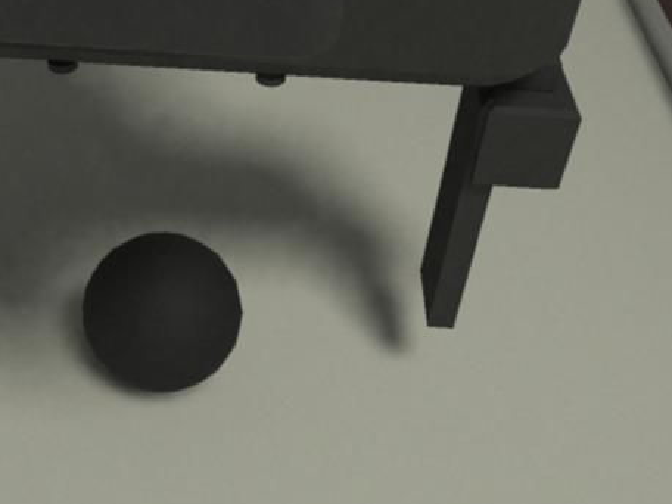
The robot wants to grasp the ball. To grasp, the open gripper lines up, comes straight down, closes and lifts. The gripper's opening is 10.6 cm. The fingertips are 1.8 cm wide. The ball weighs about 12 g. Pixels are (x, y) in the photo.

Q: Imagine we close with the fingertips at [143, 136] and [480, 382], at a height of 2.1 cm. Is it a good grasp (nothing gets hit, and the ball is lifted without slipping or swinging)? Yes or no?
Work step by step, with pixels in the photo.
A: Way in: clear.
Between the pads: nothing. They close 0.7 cm to the side of it.
Answer: No
